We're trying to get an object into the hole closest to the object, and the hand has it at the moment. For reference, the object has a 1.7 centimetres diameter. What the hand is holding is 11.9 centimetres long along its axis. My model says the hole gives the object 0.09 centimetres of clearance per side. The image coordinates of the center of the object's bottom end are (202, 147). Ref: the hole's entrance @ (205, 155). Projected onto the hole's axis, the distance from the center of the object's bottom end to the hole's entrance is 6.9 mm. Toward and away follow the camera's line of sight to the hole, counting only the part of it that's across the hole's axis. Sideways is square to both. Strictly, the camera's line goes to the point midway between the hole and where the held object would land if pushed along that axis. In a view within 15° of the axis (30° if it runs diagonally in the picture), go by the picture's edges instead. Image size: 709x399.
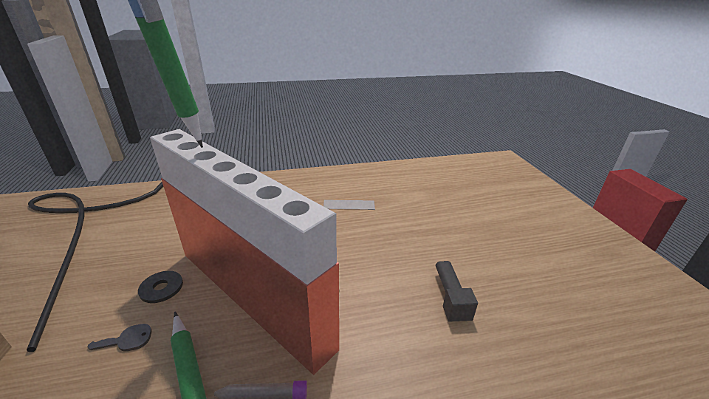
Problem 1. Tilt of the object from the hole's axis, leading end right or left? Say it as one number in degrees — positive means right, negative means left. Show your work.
Leading end at (202, 147)
50 mm back along its center line: (180, 94)
If it were straight, that would be at (188, 90)
The difference has a component of 9.1 px left
At about 1.35 px/mm, that's 9.1 / 1.35 = 6.7 mm
Its back end leans asin(6.7 / 50) = 8° that way, so its leading end points right
Final answer: 8
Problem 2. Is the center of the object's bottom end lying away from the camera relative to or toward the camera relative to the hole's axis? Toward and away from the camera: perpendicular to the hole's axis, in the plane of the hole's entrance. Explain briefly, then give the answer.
Leading end at (202, 147), hole at (205, 155)
Gap along the axis ≈ 6.9 mm
Pushed straight in, it lands at (203, 154)
Its miss has a component of 1.6 px away from the camera
Scale that way ≈ 0.46 px/mm
Offset = 1.6 / 0.46 = 3.5 mm
Final answer: Away
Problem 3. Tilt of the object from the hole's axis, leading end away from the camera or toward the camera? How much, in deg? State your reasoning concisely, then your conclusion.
If it were straight, the object would be seen about 68° from end-on
It's seen about 61° from end-on
Its back end leans 68 - 61 = 7° toward the camera, so its leading end points away from the camera
Final answer: 7° away
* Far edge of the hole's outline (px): (204, 151)
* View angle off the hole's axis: 66°
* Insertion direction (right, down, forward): [-0.02, 0.84, 0.54]
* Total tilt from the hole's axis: 10°
